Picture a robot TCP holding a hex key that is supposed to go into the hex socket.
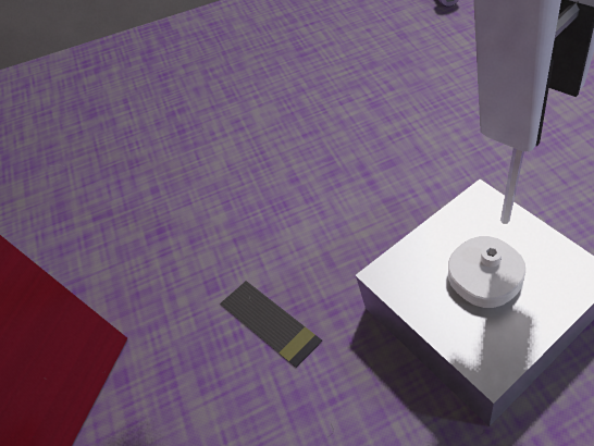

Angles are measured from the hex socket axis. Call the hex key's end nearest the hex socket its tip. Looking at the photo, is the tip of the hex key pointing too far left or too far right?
It's pointing too far left.
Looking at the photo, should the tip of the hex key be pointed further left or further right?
It should be pointed further right.
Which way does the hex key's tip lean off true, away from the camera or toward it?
Toward
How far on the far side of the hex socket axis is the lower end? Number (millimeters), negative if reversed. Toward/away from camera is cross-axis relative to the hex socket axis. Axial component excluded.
+4.9
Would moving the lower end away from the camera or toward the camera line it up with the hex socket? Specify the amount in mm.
4.9 mm toward
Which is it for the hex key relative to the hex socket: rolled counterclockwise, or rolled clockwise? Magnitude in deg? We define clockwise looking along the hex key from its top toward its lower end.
Hard to tell from this view: somewhere between 9 deg clockwise and 25 deg counterclockwise. A closer look or another angle would help.
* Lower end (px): (504, 221)
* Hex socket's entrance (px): (491, 252)
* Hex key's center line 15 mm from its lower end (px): (511, 188)
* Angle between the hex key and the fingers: 5 deg
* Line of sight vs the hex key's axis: 43 deg
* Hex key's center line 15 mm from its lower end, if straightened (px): (508, 190)
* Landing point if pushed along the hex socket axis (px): (502, 242)
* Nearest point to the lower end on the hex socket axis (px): (493, 231)
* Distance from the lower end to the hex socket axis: 5.9 mm
